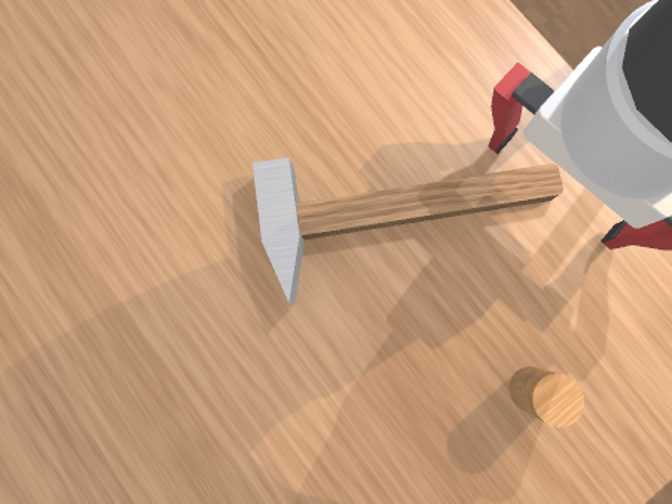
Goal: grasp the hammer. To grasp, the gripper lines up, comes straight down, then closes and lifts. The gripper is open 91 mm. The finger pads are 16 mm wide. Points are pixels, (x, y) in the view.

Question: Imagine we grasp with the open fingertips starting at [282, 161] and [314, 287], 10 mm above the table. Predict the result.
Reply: It's held firmly, and lifts cleanly.
